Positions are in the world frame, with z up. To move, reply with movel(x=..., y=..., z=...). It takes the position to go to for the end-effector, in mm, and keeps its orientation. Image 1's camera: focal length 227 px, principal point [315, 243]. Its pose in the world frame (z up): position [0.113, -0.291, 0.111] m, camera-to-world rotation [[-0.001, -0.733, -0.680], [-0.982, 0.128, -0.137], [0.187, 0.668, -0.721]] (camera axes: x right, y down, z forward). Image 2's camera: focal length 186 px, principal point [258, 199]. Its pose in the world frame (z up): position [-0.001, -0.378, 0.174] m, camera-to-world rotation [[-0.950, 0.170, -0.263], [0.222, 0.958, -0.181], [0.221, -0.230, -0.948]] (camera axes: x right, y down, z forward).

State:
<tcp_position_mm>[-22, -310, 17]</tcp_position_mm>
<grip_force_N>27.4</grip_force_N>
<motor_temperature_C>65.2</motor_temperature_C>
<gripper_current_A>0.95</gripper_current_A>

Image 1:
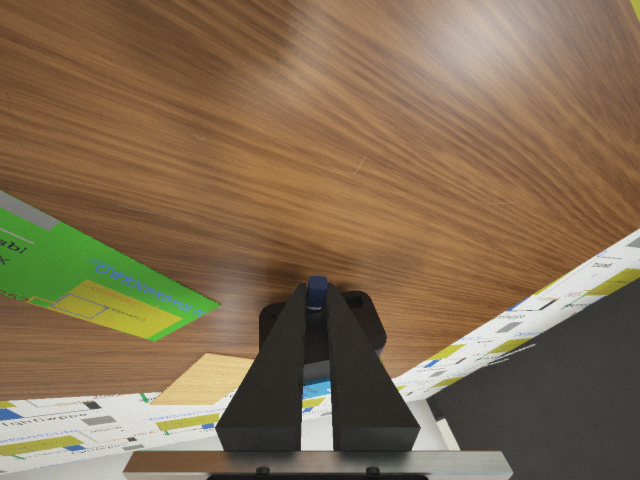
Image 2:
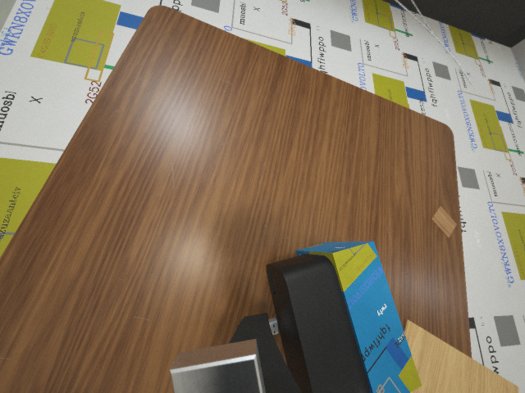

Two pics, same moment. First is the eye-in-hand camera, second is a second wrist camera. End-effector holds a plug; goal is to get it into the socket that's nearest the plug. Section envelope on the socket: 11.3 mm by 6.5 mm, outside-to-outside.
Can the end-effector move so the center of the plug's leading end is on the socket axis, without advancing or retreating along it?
movel(x=-22, y=-310, z=18)
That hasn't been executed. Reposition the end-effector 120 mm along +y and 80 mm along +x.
movel(x=58, y=-190, z=17)
